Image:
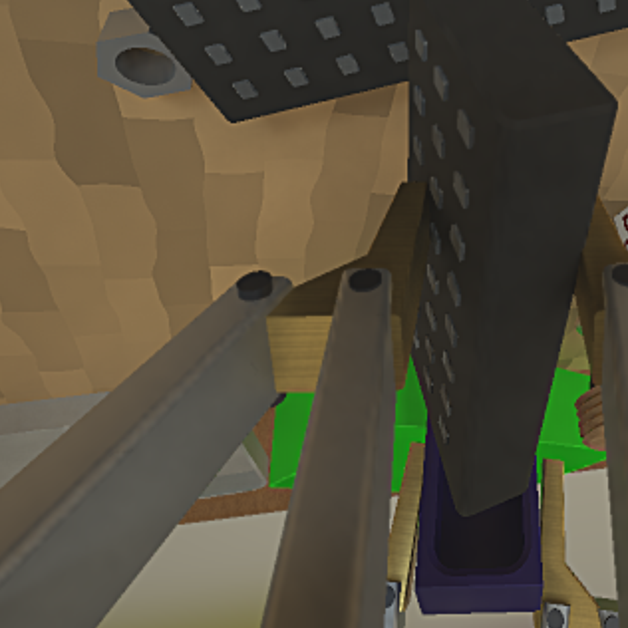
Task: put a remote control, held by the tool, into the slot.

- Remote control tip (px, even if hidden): (462, 405)
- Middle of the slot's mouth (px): (480, 448)
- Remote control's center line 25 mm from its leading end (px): (467, 347)
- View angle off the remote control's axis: 28°
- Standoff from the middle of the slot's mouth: 28.0 mm
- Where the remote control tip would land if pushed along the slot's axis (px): (466, 451)
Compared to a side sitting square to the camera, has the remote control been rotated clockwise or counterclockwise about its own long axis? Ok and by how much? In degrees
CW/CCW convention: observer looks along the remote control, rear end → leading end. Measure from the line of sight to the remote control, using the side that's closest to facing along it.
25° counterclockwise
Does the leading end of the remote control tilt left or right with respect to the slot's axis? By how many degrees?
6° left
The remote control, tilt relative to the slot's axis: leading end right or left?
Left
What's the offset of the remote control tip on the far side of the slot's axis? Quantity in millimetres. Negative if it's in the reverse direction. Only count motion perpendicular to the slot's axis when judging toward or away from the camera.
-0.4
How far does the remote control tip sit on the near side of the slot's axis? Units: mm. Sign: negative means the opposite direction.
+0.4
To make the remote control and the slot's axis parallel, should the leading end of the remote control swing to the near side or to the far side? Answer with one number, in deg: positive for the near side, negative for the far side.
-4
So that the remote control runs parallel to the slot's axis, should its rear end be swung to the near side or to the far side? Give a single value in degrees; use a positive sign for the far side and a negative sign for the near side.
-4
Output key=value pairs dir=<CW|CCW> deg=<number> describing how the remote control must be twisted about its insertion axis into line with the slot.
dir=CW deg=21
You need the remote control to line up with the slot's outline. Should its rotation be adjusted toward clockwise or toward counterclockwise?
It should be adjusted toward clockwise.
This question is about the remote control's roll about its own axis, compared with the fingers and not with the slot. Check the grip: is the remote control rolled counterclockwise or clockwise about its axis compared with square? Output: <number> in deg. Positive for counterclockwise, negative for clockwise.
+21
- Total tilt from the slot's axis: 7°
